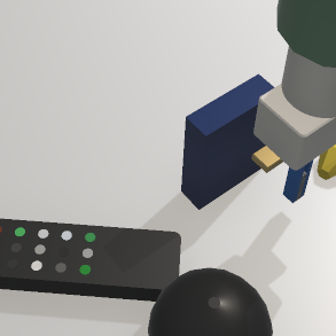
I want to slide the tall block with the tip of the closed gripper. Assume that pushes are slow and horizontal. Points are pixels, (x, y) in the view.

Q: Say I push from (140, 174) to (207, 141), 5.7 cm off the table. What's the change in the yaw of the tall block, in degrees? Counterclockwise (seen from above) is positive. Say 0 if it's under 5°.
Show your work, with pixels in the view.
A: In the view, it goes mostly right.
The center of mass is at (228, 143). Projected to the push's height, it's at (229, 130).
The push's line passes through the center of mass.
Pushing right, through the center of mass, slides it with almost no turn.
Answer: 0
